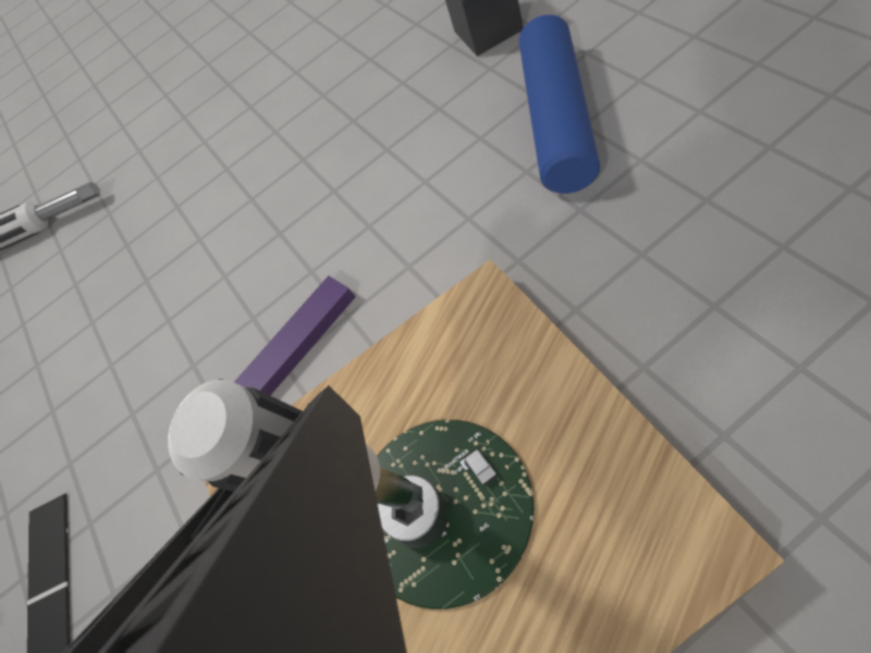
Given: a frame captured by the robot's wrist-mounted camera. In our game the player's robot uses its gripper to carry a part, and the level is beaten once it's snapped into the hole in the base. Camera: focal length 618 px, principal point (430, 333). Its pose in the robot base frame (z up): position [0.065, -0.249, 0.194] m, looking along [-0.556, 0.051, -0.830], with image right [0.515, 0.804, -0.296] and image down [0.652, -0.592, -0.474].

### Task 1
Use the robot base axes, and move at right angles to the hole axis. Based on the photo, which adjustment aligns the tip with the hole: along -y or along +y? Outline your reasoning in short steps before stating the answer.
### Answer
Move right ≈ -5.0 mm, along [0.54, 0.84, 0.00]
Move down in the image ≈ 0.2 mm, along [0.84, -0.54, 0.00]
y: -5.0 × 0.84 + 0.2 × -0.54 = -4.3 mm
So: -y

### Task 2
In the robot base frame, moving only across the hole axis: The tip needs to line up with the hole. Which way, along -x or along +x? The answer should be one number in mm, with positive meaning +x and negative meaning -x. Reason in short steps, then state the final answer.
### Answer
Move right ≈ -5.0 mm, along [0.54, 0.84, 0.00]
Move down in the image ≈ 0.2 mm, along [0.84, -0.54, 0.00]
x: -5.0 × 0.54 + 0.2 × 0.84 = -2.5 mm
So: -2.5

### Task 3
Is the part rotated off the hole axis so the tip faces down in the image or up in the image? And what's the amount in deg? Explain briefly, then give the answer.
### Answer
Tip at (411, 496)
50 mm back along its center line: (330, 469)
If it were straight, that would be at (342, 441)
The difference has a component of 25.7 px down in the image
At about 4.19 px/mm, that's 25.7 / 4.19 = 6.1 mm
Its back end leans asin(6.1 / 50) = 7° that way, so its tip points up in the image
So: 7° up

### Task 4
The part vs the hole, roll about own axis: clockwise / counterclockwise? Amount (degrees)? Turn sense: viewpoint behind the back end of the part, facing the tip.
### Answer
1° clockwise

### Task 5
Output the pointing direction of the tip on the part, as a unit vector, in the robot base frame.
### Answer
[-0.07, 0.11, -0.99]

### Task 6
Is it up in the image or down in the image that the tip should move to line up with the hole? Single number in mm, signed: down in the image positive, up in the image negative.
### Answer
0.2

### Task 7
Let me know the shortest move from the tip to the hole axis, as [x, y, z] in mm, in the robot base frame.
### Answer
[-2.6, -4.3, 0.0]
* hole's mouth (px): (407, 506)
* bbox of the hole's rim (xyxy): [394, 492, 420, 522]
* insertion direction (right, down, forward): [0.30, 0.47, 0.83]
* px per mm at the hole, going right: 3.0
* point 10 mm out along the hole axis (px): (396, 499)
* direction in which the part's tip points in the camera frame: [0.34, 0.36, 0.87]
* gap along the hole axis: 10.8 mm
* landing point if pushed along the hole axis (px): (422, 505)
